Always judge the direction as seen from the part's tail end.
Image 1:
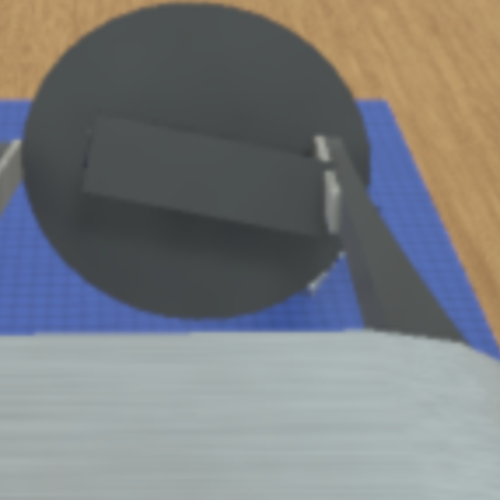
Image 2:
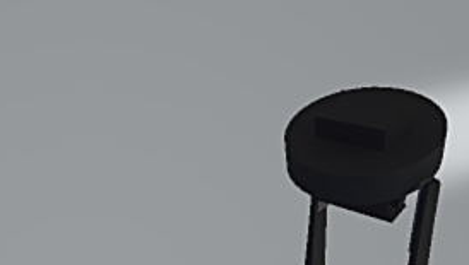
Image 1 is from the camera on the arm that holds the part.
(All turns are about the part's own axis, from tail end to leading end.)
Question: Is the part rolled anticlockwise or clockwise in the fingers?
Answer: Clockwise
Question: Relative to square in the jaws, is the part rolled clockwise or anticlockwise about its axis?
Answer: Clockwise
